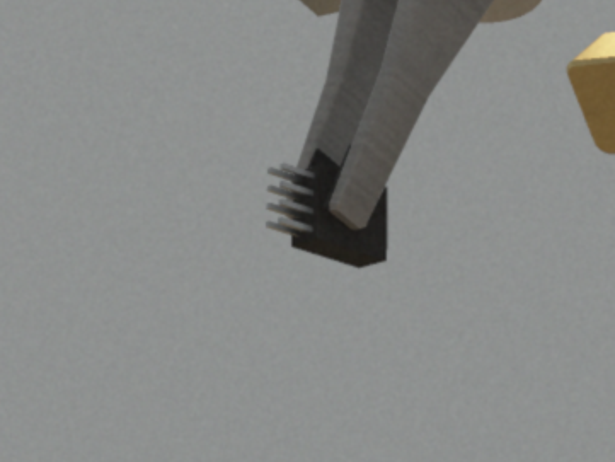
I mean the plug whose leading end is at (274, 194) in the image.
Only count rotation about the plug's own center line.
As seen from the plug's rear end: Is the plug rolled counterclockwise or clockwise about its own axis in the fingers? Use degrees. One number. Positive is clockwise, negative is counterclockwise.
9
